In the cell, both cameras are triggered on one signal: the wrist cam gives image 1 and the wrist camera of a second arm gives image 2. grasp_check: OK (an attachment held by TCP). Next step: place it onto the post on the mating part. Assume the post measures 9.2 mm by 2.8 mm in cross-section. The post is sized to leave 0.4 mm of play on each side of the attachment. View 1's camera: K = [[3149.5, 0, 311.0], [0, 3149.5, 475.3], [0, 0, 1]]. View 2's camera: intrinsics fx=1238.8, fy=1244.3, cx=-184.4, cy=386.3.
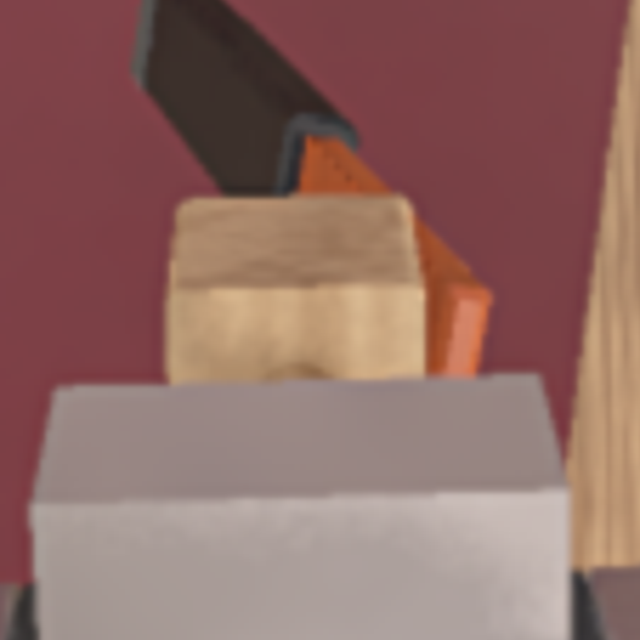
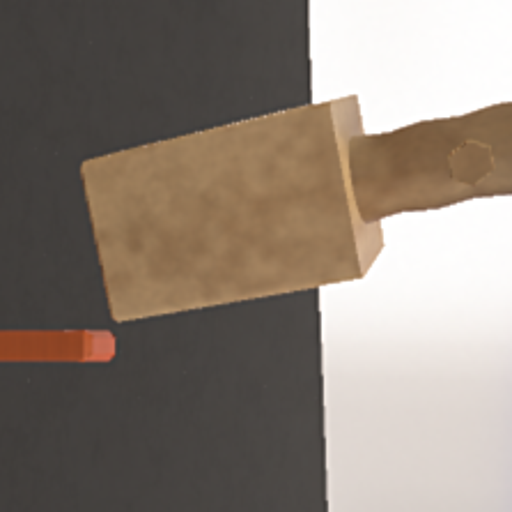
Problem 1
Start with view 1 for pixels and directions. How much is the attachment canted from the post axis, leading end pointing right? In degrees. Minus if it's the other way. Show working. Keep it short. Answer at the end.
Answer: Leading end at [296, 358]
30 mm back along its center line: [301, 534]
If it were straight, that would be at [399, 509]
The difference has a component of 96.6 px left
At about 19.29 px/mm, that's 96.6 / 19.29 = 5.0 mm
Its tail end leans asin(5.0 / 30) = 10° that way, so its leading end points right
Answer: 10

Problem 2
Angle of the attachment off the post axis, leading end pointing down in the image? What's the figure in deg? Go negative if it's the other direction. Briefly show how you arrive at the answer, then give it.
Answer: Leading end at [296, 358]
30 mm back along its center line: [301, 534]
If it were straight, that would be at [399, 509]
The difference has a component of 21.3 px down in the image
At about 18.65 px/mm, that's 21.3 / 18.65 = 1.1 mm
Its tail end leans asin(1.1 / 30) = 2° that way, so its leading end points up in the image
Answer: -2

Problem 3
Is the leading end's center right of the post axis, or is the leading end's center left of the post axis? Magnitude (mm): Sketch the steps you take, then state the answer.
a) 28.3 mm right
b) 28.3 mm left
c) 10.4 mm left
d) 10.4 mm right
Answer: Leading end at [296, 358], post at [458, 362]
Gap along the axis ≈ 2.1 mm
Pushed straight on, it lands at [290, 350]
Its miss has a component of 167.8 px left
Scale that way ≈ 16.11 px/mm
Offset = 167.8 / 16.11 = 10.4 mm
Answer: c

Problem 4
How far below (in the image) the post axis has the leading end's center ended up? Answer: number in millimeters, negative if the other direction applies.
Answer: -1.3

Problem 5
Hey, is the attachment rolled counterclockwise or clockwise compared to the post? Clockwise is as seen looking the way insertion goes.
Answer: Counterclockwise

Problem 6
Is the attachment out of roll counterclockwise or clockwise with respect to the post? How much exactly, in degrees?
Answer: 12° counterclockwise
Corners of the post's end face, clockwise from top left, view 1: [454, 294], [487, 298], [461, 430], [429, 426]
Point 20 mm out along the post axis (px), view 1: [539, 455]
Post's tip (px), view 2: [104, 345]
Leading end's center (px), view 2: [126, 229]
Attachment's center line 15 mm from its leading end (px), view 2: [300, 192]
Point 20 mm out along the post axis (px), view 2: [339, 345]
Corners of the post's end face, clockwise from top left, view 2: [92, 334], [115, 335], [115, 356], [92, 357]
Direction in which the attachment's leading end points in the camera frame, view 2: [-0.85, 0.14, 0.52]
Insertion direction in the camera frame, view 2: [-0.89, -0.01, 0.46]
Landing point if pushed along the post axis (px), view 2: [103, 230]
